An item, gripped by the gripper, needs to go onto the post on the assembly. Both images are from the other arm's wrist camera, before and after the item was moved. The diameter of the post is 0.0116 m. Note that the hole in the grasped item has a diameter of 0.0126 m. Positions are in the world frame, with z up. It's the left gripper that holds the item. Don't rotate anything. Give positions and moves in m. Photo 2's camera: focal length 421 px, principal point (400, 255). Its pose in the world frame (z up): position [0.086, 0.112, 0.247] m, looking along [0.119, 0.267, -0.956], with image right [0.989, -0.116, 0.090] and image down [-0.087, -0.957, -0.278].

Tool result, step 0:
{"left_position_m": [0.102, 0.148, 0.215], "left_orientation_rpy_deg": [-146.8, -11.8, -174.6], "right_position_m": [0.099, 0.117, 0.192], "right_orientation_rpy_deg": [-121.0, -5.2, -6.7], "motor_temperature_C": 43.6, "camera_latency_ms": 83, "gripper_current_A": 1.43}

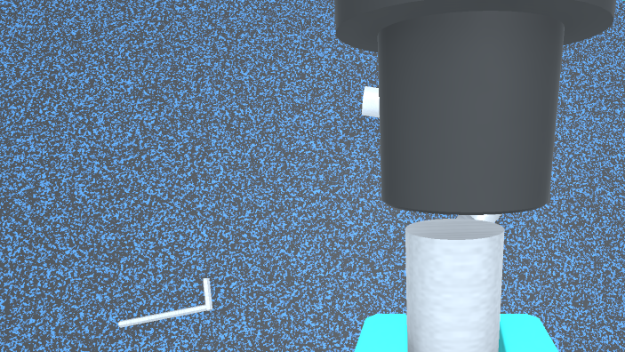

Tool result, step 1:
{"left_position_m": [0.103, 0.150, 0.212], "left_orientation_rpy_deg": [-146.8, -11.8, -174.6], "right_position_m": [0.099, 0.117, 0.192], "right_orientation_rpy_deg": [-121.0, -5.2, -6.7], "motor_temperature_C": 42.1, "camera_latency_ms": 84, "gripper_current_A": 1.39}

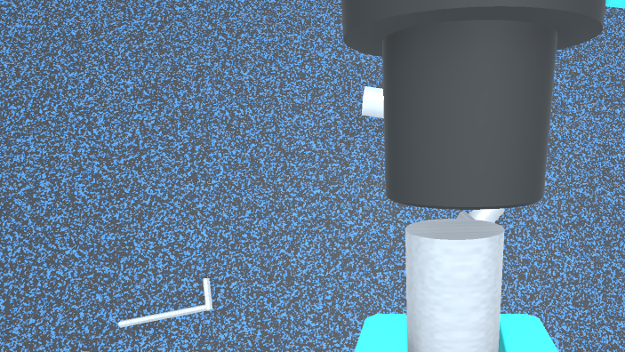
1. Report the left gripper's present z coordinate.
0.212
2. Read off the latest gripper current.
1.39 A
